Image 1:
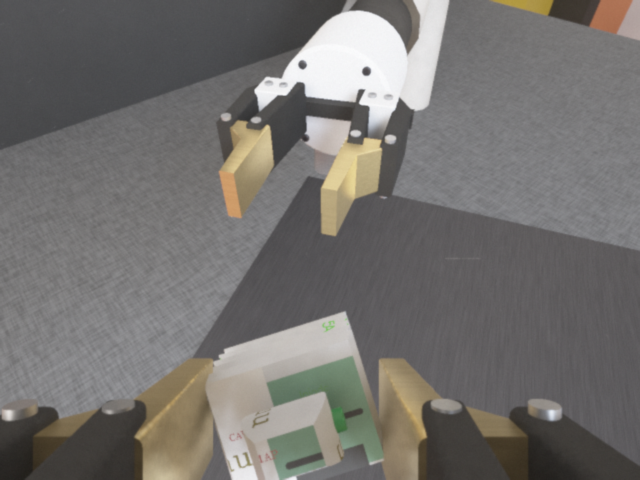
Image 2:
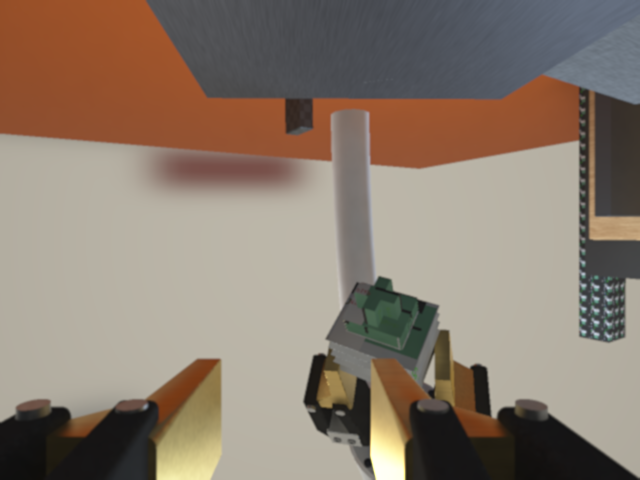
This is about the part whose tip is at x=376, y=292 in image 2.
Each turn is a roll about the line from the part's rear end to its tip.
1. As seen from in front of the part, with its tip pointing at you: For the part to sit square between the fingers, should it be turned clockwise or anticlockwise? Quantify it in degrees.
anticlockwise, 17°
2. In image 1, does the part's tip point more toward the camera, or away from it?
away
